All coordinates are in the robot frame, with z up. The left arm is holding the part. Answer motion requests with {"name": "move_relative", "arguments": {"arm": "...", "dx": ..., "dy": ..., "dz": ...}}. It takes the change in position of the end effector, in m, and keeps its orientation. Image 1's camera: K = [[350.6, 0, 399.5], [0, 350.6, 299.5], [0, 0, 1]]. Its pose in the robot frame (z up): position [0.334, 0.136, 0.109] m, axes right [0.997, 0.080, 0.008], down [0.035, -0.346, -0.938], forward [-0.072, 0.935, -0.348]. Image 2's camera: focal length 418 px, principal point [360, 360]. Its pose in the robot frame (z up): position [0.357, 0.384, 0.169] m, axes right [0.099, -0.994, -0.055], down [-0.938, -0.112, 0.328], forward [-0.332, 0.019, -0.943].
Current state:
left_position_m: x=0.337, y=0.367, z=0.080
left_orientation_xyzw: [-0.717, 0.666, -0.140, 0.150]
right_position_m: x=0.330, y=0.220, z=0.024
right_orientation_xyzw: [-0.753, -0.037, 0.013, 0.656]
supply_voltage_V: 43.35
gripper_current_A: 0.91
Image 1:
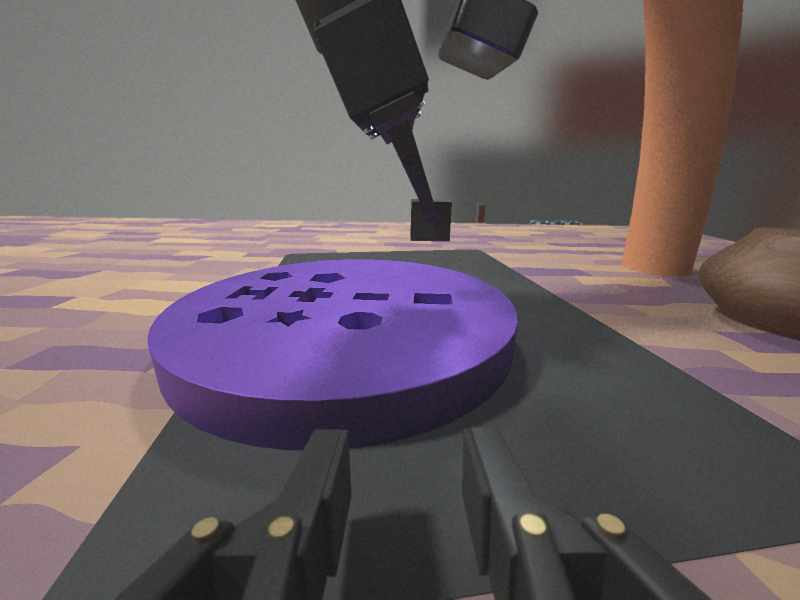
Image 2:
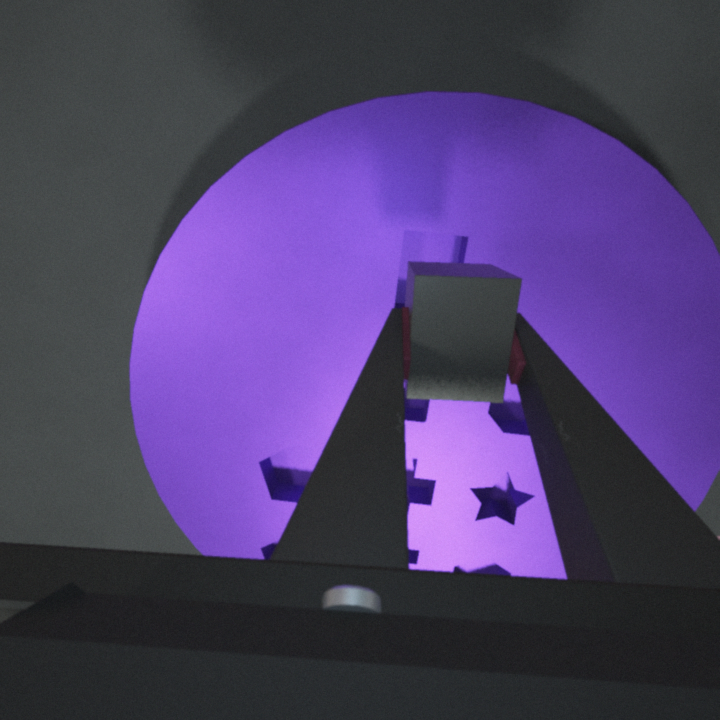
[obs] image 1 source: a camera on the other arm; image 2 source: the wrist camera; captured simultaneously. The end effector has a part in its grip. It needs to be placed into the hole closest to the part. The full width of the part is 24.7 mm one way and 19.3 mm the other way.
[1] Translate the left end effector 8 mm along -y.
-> {"name": "move_relative", "arguments": {"arm": "left", "dx": 0.000, "dy": -0.008, "dz": 0.000}}

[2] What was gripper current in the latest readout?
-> 0.91 A
